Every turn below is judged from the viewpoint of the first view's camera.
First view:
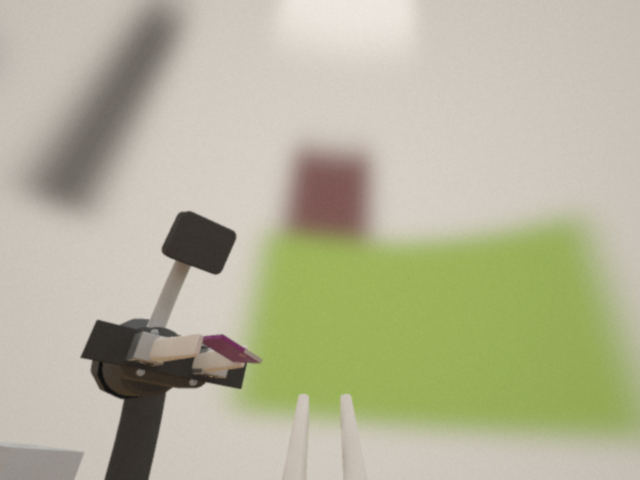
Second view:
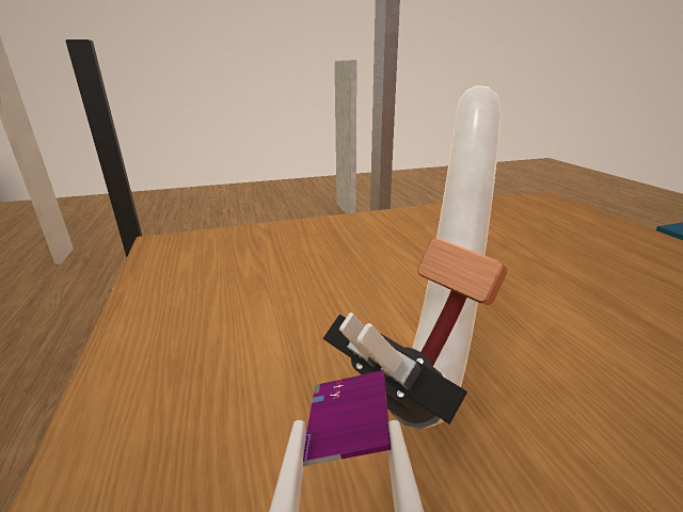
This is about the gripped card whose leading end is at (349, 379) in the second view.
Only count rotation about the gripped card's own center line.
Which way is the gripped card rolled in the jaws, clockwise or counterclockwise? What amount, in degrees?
clockwise, 16 degrees
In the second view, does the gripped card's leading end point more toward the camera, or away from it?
away
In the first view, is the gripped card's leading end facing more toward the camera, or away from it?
toward
